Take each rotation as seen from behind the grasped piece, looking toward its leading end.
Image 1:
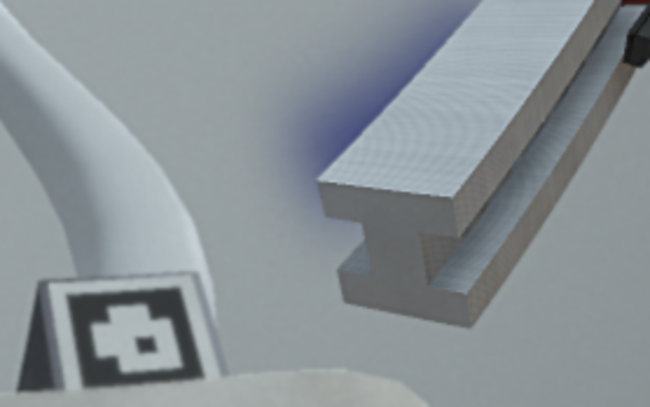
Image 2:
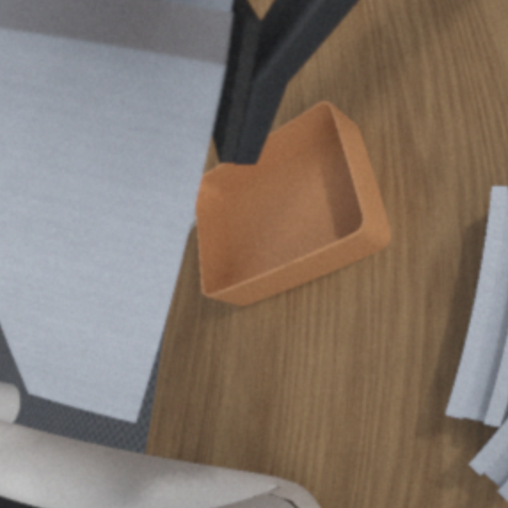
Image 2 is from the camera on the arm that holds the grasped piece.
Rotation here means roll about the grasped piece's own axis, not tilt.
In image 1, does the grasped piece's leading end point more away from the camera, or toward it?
Toward
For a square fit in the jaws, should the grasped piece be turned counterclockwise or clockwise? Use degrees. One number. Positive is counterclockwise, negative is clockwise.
16
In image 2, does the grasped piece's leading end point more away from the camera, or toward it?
Away
